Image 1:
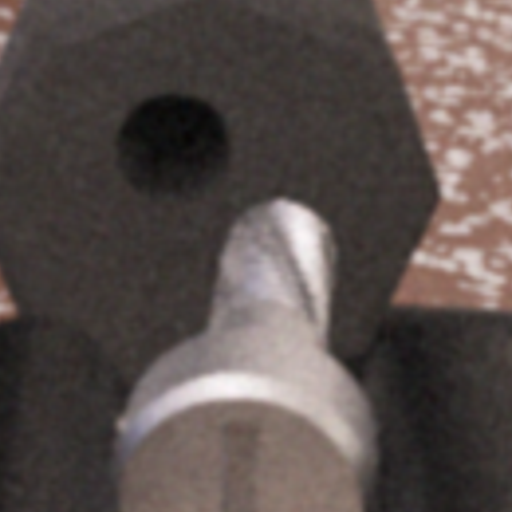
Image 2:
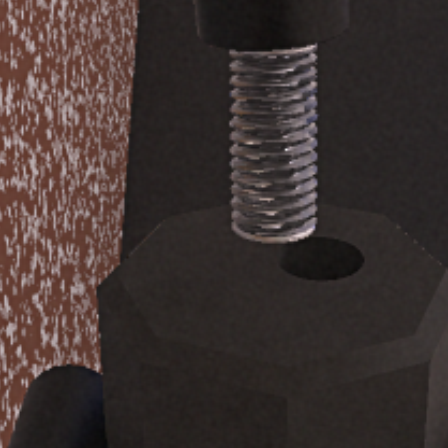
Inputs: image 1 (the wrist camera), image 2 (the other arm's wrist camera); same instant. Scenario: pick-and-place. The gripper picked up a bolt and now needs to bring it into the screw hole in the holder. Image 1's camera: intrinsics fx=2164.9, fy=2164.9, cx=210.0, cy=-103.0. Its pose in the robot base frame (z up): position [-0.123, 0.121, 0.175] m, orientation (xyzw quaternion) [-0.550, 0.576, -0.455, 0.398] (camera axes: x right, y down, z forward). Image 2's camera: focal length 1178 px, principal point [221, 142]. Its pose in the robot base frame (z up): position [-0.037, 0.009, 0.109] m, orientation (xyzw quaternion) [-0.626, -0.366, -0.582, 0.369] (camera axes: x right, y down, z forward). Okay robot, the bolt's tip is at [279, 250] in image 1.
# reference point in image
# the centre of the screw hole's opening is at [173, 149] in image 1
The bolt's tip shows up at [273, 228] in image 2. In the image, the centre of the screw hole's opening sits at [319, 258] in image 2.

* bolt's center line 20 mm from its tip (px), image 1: [260, 374]
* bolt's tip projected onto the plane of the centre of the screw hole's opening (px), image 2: [273, 298]
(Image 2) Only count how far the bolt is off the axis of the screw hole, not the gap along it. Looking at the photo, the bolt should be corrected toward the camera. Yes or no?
No
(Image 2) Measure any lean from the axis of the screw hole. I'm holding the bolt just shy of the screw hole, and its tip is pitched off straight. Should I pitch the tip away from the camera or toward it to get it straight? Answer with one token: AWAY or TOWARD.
AWAY
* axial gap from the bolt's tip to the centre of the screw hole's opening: 7.5 mm
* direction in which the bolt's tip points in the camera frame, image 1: [0.09, -0.23, 0.97]
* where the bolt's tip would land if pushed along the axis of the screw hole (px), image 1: [274, 212]
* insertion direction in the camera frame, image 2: [0.01, 0.91, 0.41]
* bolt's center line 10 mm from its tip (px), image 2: [273, 124]
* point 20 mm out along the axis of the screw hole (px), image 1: [174, 253]
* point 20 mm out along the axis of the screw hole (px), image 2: [324, 71]
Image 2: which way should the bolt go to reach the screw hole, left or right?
right
